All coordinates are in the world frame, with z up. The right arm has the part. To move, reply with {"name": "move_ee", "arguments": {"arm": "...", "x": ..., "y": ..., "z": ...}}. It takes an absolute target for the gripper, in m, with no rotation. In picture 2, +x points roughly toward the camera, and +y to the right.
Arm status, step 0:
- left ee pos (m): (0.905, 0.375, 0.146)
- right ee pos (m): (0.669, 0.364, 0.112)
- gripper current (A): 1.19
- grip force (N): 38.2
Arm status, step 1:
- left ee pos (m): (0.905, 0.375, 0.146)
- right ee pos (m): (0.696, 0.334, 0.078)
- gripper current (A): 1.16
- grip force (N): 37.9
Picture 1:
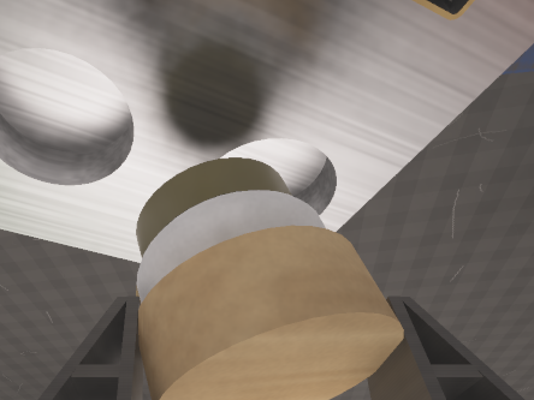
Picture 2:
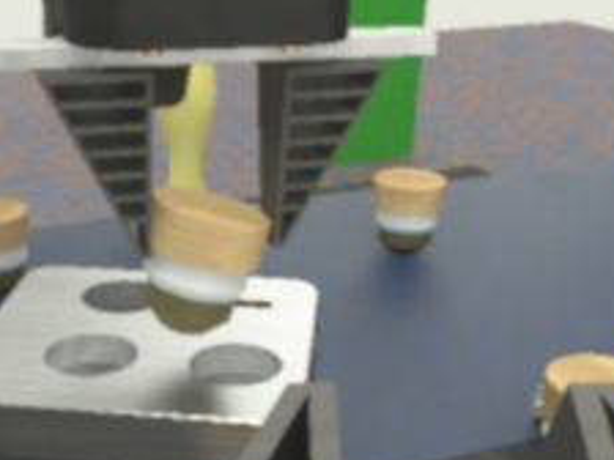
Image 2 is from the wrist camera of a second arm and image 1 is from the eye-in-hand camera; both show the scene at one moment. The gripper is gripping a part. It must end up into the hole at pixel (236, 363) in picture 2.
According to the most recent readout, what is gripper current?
1.16 A
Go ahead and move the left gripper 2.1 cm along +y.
{"name": "move_ee", "arguments": {"arm": "left", "x": 0.905, "y": 0.396, "z": 0.146}}
